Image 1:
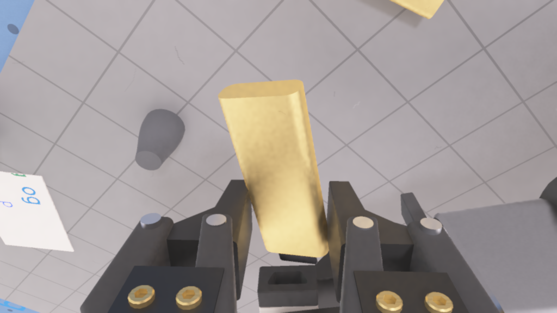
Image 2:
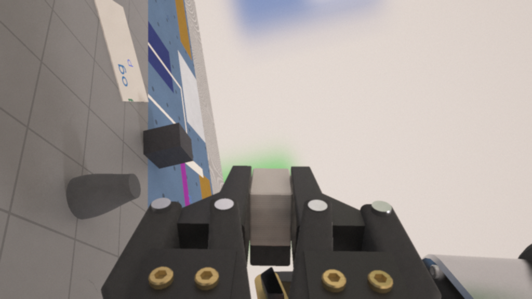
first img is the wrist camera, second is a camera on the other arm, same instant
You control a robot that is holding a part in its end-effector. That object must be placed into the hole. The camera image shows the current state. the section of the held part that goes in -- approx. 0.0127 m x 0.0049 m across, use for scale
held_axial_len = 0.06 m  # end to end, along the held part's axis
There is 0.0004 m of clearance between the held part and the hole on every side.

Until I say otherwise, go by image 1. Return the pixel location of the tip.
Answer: [300, 256]
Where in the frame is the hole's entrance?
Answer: [287, 277]
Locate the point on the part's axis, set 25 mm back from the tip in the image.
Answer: [286, 198]
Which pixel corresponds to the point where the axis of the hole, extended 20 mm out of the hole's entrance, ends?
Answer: [284, 230]
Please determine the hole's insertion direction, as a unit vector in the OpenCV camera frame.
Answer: [0.06, 0.89, 0.45]
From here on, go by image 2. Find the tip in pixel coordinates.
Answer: [270, 281]
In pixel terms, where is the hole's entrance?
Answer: [270, 247]
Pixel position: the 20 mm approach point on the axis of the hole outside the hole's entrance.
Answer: [269, 298]
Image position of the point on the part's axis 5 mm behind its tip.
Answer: [272, 292]
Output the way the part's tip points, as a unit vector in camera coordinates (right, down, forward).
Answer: [-0.11, -0.90, -0.42]
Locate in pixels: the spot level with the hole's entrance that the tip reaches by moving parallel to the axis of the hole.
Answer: [271, 256]
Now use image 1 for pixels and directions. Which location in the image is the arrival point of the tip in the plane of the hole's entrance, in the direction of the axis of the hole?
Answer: [301, 277]
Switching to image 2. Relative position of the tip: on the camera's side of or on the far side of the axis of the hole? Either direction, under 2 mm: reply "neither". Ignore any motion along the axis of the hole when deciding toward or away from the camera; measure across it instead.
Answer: Camera's side
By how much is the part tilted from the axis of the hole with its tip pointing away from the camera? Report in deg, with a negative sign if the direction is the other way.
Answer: -8
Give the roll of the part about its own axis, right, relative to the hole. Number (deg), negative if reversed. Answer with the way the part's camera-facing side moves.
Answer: +17
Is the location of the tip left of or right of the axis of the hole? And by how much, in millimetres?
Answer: 0 mm
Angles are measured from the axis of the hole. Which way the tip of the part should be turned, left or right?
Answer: It should be turned to the right.
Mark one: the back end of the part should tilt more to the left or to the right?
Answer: left
